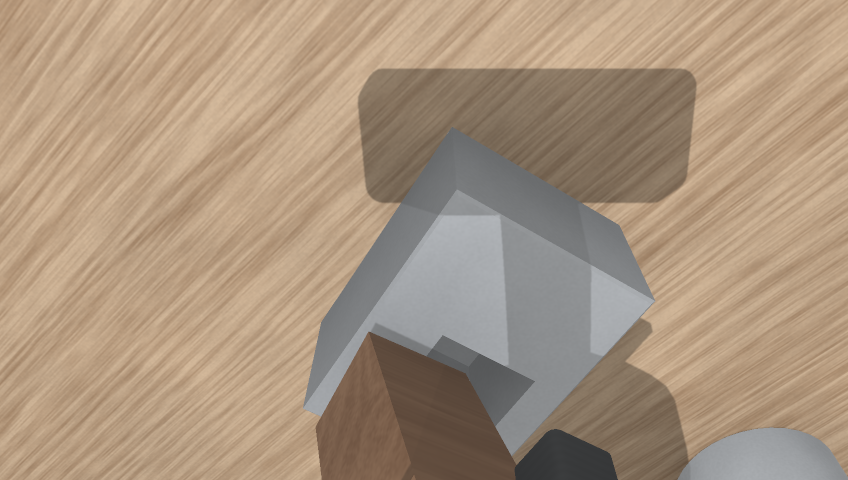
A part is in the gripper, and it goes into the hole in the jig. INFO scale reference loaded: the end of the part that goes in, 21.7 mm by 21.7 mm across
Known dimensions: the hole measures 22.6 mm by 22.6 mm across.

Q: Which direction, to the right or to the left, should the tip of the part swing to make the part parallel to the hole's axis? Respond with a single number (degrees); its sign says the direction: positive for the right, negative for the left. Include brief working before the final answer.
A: Tip at (390, 396)
20 mm back along its center line: (408, 453)
If it were straight, that would be at (385, 475)
The difference has a component of 23.8 px to the right
At about 5.86 px/mm, that's 23.8 / 5.86 = 4.1 mm
Its back end leans asin(4.1 / 20) = 12° that way, so its tip points to the left
Final answer: 12
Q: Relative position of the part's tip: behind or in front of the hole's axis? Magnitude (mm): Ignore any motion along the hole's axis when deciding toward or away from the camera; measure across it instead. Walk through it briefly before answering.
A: Tip at (390, 396), hole at (459, 395)
Gap along the axis ≈ 8.5 mm
Pushed straight in, it lands at (392, 368)
Its miss has a component of 26.1 px toward the viewer
Scale that way ≈ 3.74 px/mm
Offset = 26.1 / 3.74 = 7.0 mm
Final answer: in front, 7.0 mm
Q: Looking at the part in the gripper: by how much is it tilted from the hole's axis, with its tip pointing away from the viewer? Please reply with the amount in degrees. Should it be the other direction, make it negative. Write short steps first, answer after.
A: If it were straight, the part would be seen about 42° from end-on
It's seen about 30° from end-on
Its back end leans 42 - 30 = 12° toward the viewer, so its tip points away from the viewer
Final answer: 12
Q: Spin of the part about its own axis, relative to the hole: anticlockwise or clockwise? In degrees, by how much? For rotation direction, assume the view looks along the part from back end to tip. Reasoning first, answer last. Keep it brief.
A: Across its tip, its midline runs from (346, 378) to (432, 413)
Matched to the hole, that would run from (347, 378) to (432, 414)
So it's rolled about 1° anticlockwise
Final answer: anticlockwise, 1°
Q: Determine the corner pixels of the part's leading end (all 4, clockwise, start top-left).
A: (370, 336), (456, 373), (409, 453), (323, 420)
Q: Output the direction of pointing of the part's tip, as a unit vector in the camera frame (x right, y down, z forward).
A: [-0.20, -0.28, 0.94]
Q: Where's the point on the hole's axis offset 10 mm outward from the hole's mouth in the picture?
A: (461, 429)
